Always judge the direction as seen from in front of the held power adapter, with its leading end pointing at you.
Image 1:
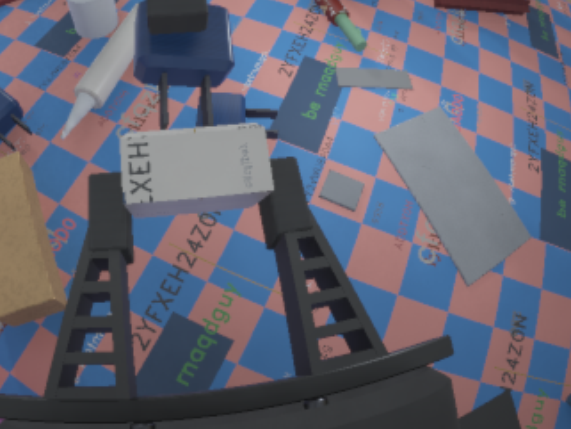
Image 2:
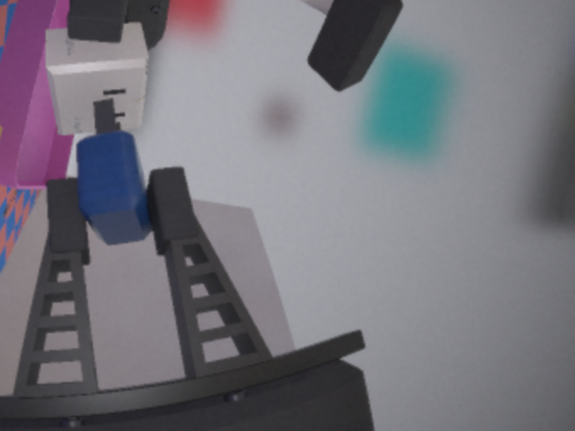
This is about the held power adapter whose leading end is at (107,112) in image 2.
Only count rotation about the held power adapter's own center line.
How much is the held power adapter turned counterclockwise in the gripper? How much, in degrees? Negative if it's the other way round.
-11.0
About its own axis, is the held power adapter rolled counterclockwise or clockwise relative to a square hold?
clockwise
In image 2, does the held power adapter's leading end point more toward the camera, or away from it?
away
